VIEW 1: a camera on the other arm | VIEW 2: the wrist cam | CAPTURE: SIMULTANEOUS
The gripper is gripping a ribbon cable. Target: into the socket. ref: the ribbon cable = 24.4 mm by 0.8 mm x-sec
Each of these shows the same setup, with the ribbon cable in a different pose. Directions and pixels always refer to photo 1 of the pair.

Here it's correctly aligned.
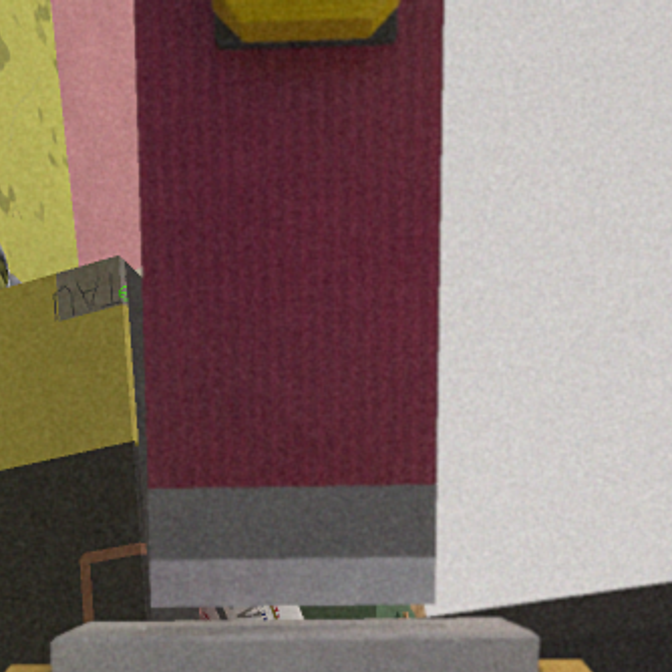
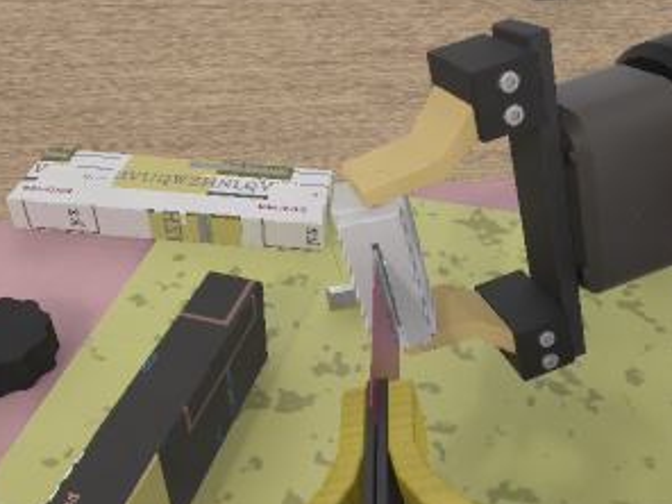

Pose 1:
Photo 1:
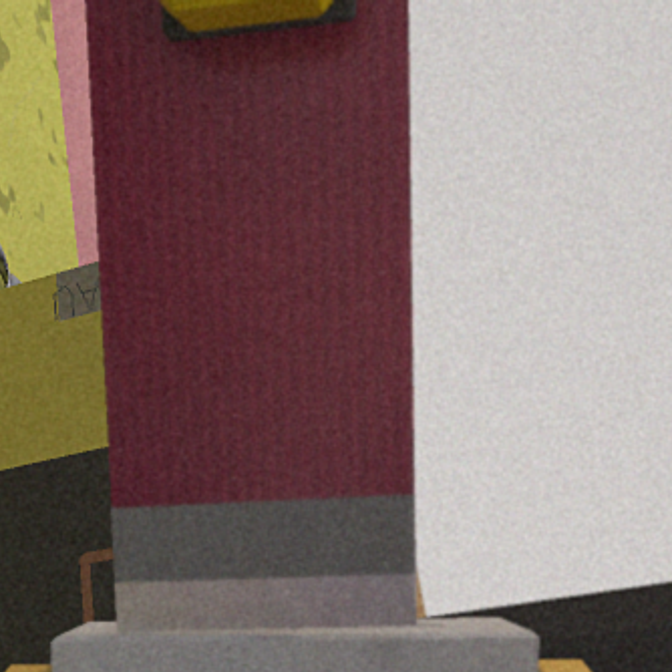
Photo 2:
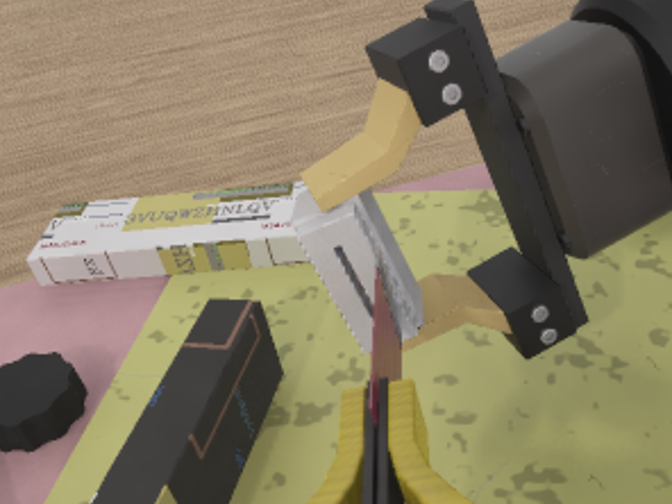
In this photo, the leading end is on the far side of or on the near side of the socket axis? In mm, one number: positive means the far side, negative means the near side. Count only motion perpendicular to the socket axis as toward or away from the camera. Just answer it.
-7.1
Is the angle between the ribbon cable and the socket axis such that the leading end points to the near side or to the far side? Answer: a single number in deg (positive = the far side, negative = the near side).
-1.4
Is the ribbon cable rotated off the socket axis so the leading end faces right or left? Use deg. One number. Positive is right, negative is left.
1.2
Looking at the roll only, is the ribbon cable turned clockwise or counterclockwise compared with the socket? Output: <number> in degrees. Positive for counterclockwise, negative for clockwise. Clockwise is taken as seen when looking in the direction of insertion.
-10.7
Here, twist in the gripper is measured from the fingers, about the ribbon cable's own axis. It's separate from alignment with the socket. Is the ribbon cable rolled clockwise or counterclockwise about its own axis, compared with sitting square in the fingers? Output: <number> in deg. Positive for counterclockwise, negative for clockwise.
0.0

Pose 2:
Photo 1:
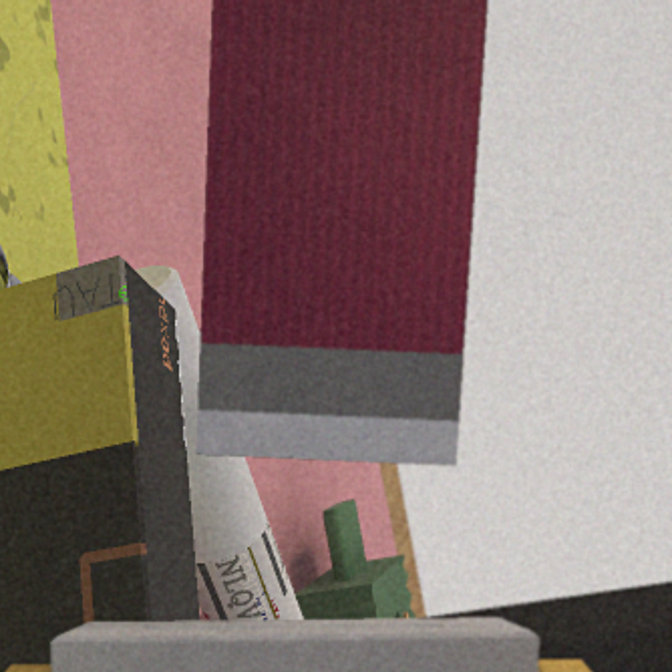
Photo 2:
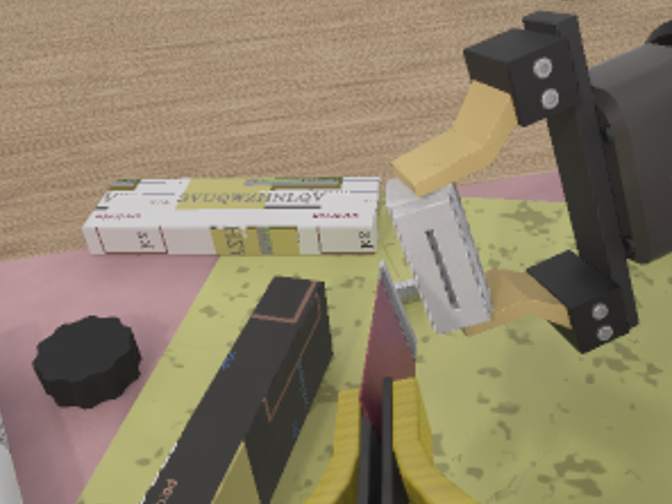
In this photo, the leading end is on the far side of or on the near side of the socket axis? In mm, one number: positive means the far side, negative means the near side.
11.2
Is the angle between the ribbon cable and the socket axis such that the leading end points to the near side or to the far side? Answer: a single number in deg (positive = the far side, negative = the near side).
-1.6
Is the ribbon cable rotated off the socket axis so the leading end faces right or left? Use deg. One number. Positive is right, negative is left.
-3.2
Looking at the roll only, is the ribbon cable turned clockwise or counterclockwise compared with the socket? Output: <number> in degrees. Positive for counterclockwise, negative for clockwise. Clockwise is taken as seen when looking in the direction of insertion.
1.4
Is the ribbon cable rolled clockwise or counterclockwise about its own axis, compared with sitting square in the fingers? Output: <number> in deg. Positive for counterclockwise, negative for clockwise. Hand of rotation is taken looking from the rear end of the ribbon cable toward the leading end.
7.2

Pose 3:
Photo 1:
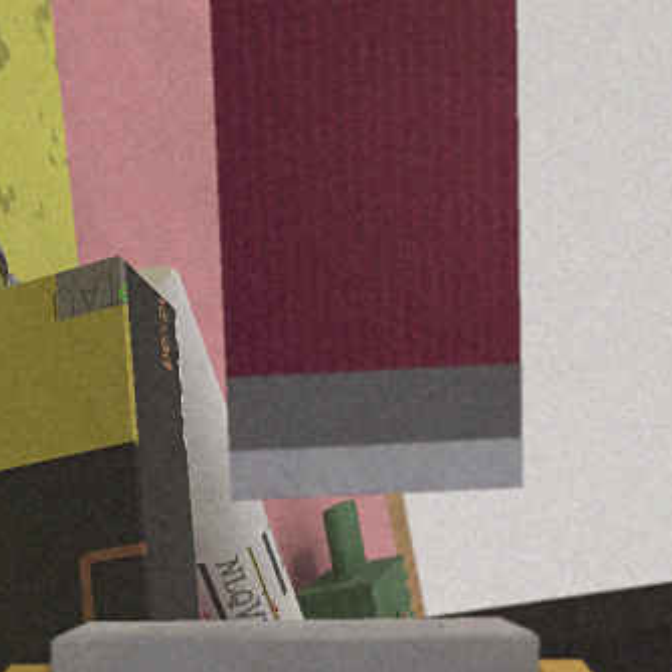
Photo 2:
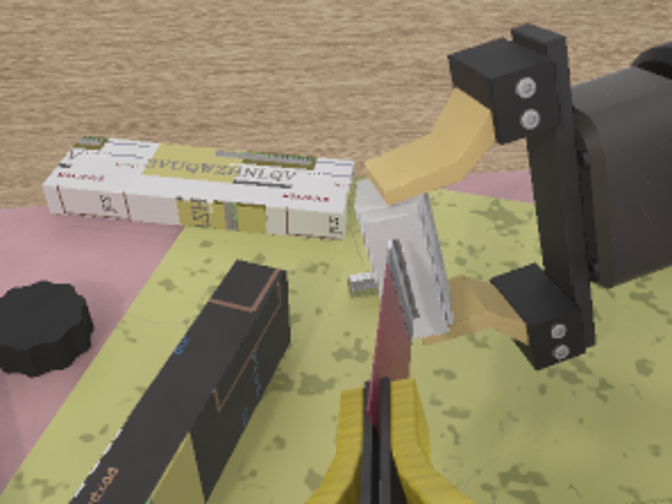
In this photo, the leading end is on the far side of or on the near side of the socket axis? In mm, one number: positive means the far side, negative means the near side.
-0.2
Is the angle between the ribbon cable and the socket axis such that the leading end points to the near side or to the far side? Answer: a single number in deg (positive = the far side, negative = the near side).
-3.0
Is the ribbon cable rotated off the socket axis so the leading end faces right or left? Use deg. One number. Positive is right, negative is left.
1.8
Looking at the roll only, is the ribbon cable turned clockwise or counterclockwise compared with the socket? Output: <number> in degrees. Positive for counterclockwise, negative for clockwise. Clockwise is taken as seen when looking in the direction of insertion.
0.0
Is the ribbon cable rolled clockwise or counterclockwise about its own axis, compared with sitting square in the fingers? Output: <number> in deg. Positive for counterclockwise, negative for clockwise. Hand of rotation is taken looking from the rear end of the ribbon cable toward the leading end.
0.1

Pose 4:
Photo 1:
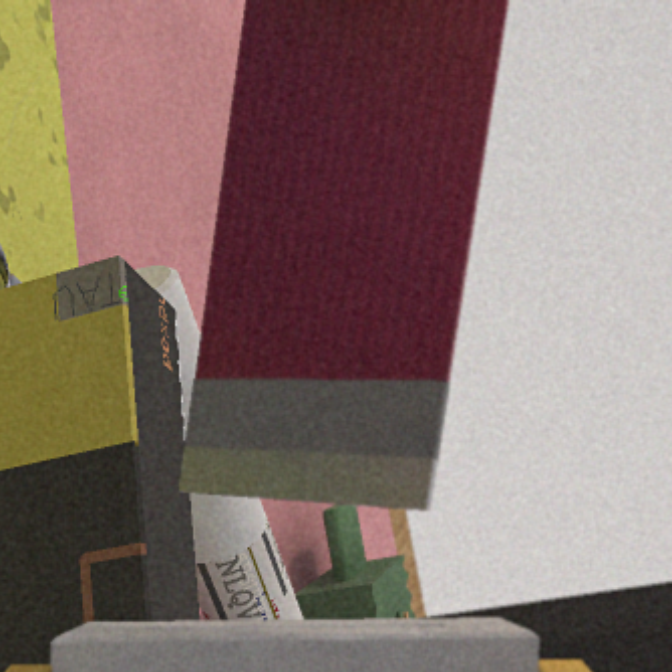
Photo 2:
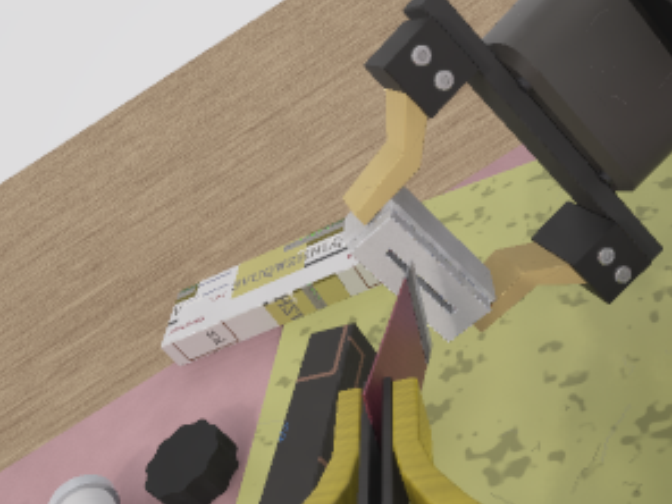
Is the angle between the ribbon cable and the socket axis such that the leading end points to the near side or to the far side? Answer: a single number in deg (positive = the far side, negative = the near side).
-4.6
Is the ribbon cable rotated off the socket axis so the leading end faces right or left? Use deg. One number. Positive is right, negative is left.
-8.7
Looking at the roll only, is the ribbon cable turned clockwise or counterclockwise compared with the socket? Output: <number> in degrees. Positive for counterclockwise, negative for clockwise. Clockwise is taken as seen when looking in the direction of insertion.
-30.8
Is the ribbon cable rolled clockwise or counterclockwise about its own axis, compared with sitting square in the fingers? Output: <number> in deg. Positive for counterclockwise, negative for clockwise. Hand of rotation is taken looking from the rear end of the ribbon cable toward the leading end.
-0.5
